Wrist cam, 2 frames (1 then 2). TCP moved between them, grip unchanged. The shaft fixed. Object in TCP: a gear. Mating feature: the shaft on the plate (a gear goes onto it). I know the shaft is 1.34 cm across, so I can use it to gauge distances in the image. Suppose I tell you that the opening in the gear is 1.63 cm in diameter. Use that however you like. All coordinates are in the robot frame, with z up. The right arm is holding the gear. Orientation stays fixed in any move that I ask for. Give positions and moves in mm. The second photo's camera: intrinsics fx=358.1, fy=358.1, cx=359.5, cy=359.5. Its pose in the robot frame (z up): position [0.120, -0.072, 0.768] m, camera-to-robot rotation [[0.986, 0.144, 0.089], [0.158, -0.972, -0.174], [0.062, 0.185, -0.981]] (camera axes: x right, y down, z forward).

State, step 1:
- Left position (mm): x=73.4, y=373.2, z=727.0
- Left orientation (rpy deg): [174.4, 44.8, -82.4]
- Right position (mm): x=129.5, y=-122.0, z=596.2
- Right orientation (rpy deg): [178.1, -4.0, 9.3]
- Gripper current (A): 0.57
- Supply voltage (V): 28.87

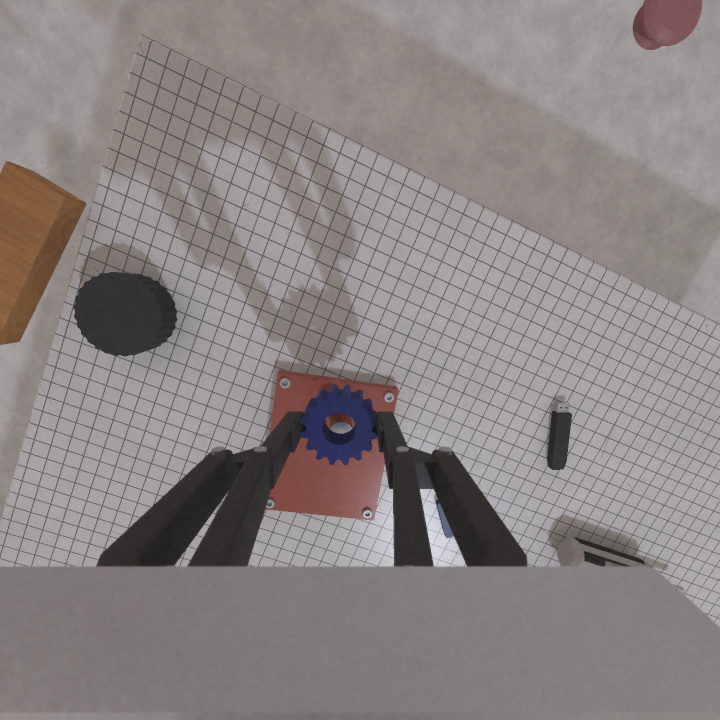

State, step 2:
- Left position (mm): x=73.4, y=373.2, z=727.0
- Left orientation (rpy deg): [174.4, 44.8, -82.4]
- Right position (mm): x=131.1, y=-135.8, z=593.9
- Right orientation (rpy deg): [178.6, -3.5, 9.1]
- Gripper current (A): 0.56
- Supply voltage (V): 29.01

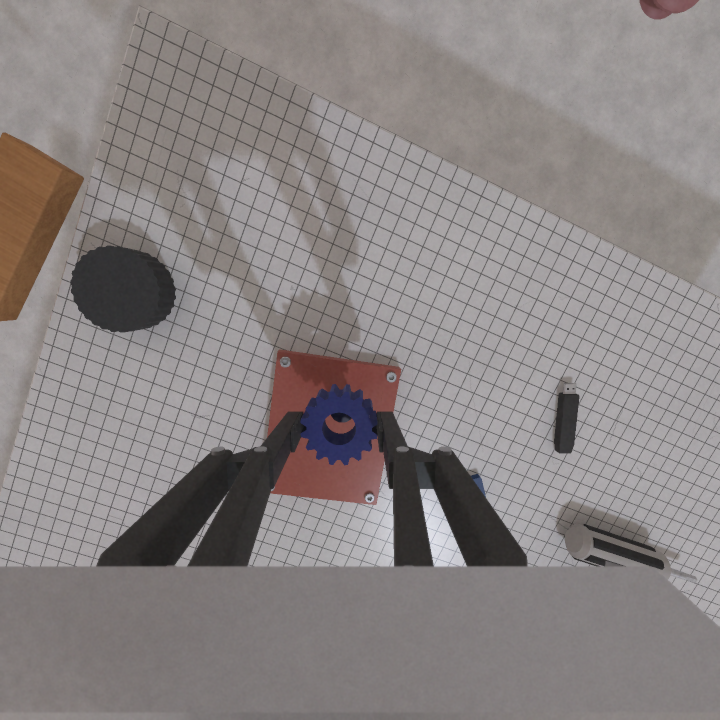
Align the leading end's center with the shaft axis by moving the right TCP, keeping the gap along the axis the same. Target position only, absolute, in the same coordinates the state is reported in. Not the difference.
x=132.1, y=-135.9, z=593.9
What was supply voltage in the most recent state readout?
29.01 V
